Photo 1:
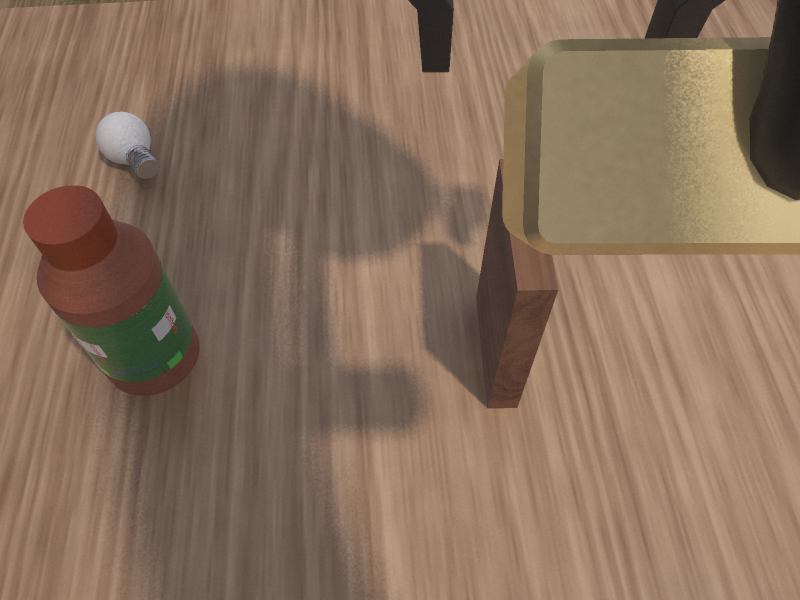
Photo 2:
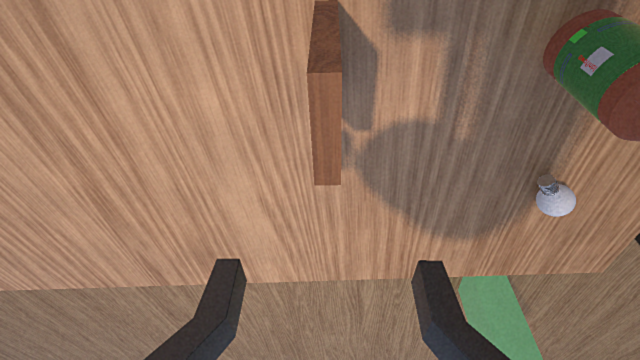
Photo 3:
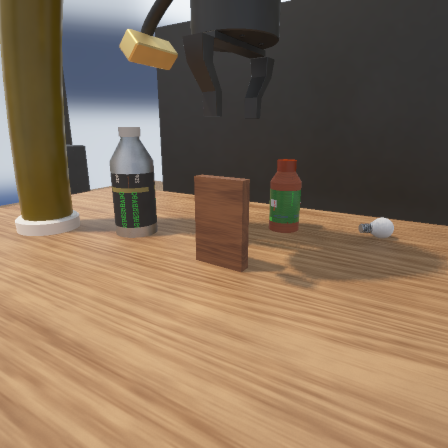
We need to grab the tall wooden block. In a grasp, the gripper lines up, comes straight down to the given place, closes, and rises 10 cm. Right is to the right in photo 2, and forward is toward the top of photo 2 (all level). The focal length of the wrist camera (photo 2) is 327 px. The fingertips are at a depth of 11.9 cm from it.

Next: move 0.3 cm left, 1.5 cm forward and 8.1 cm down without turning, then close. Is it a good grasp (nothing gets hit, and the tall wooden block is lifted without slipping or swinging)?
Yes

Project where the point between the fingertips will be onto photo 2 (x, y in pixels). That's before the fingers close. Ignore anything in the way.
[323, 115]

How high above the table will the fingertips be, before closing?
8.1 cm
